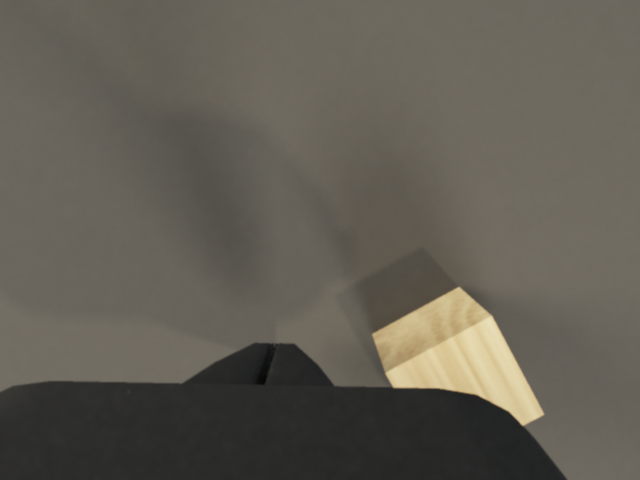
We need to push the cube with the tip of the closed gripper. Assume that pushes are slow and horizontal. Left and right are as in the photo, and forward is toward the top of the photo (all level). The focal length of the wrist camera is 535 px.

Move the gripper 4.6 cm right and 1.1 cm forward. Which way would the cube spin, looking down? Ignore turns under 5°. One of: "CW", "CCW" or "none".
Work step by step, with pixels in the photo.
The push goes from [274, 365] to [430, 329].
In the photo, it goes mostly right.
The center of mass is at [450, 370].
The push's line passes above the center of mass.
Pushing right, above the center of mass, turns it clockwise.
Answer: CW

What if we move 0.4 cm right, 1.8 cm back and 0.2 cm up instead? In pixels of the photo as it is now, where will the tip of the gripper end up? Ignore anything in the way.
[289, 425]
